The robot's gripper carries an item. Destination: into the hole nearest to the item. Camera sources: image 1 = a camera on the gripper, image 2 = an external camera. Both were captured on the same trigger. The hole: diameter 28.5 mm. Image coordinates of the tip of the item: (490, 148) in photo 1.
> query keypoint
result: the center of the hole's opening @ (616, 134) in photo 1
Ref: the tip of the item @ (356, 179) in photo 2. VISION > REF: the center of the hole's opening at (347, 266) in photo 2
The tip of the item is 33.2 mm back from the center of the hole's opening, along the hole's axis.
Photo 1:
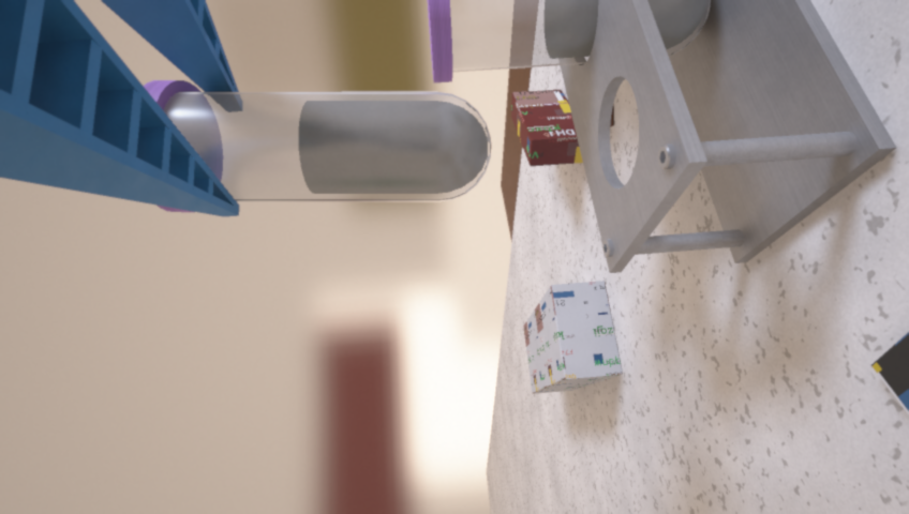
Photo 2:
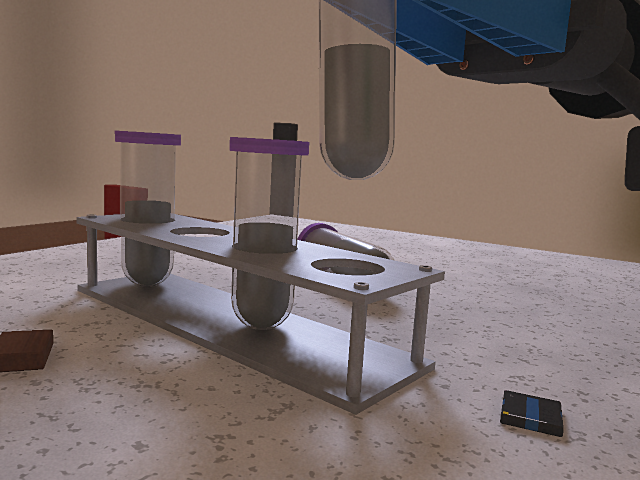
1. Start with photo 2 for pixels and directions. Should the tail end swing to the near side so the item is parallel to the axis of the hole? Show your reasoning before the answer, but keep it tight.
Tip at (356, 179)
50 mm back along its center line: (357, 40)
If it were straight, that would be at (367, 38)
The difference has a component of 1.4 px to the far side
At about 0.56 px/mm, that's 1.4 / 0.56 = 2.5 mm
Its tail end leans asin(2.5 / 50) = 3° that way, so its tip points to the near side
=> Yes
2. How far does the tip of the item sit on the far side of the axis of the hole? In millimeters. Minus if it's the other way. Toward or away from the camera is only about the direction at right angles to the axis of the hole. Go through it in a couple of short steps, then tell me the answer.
Photo 2: tip at (356, 179), hole at (347, 266)
Photo 1: tip at (490, 148), hole at (616, 134)
Let g be the gap along the axis, d the offset away from photo 2's camera, and s the offset to the right in photo 2
s ≈ 1.0 mm
In photo 2 it looks 32.2 mm out along the axis: 0.98 g + 0.22 d = 32.2
In photo 1 it looks 1.4 mm across the axis (down is positive): -0.96 d + 0.28 s = 1.4
Solving: g = 33.1 mm, d = -1.2 mm
=> -1.2
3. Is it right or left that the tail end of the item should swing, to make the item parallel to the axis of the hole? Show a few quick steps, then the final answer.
Tip at (356, 179)
50 mm back along its center line: (357, 40)
If it were straight, that would be at (367, 38)
The difference has a component of 9.8 px left
At about 2.8 px/mm, that's 9.8 / 2.8 = 3.5 mm
Its tail end leans asin(3.5 / 50) = 4° that way, so its tip points right
=> Right
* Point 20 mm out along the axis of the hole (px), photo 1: (540, 139)
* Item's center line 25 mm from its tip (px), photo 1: (393, 148)
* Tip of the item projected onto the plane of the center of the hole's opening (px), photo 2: (350, 267)
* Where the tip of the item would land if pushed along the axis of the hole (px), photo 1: (617, 139)
